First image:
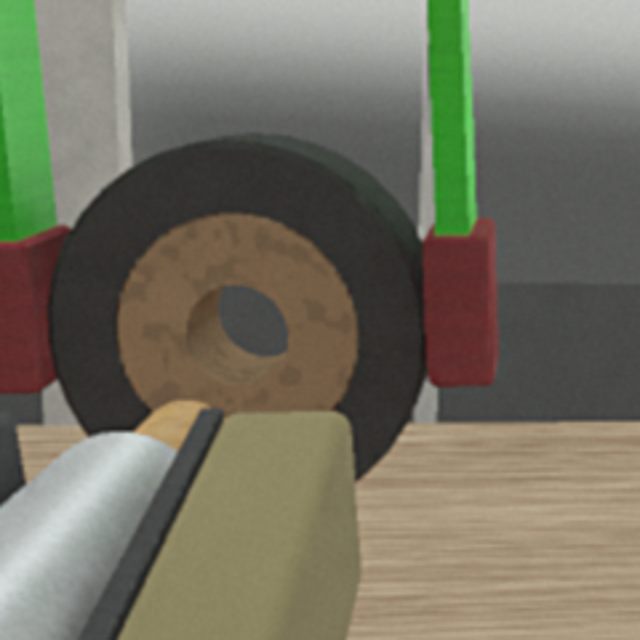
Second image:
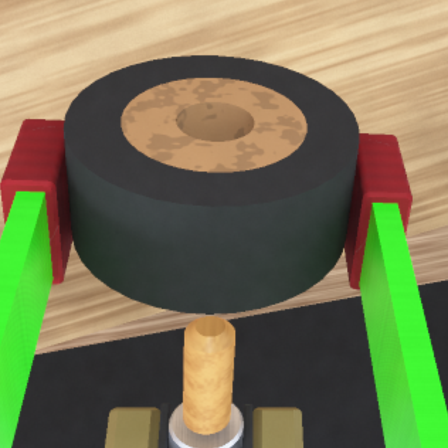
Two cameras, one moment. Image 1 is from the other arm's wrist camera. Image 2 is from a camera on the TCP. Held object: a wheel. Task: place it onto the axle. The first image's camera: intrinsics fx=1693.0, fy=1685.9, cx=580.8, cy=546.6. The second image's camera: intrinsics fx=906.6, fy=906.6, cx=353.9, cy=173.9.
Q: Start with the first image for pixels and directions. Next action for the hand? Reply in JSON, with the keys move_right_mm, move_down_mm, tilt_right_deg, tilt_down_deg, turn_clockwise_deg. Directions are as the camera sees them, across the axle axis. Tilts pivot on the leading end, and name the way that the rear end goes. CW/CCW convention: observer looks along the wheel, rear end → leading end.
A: {"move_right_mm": 0.4, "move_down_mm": 5.5, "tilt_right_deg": 0, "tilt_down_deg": -1, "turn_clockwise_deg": 0}
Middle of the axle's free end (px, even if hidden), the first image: (193, 442)
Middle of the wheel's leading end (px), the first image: (237, 335)
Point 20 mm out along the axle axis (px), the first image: (232, 398)
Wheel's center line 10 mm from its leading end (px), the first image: (252, 321)
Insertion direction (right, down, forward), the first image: [0.01, 0.29, -0.96]
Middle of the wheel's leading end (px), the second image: (212, 225)
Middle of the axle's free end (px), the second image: (210, 326)
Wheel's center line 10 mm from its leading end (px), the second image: (214, 171)
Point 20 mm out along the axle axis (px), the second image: (213, 237)
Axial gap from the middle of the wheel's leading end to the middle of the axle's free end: 26.8 mm
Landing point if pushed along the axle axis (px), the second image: (207, 349)
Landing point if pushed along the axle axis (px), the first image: (185, 385)

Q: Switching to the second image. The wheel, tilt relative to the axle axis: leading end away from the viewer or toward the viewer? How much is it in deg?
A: 1.0 degrees toward

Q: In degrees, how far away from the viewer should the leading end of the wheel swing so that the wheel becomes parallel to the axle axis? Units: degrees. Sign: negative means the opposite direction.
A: 1.0
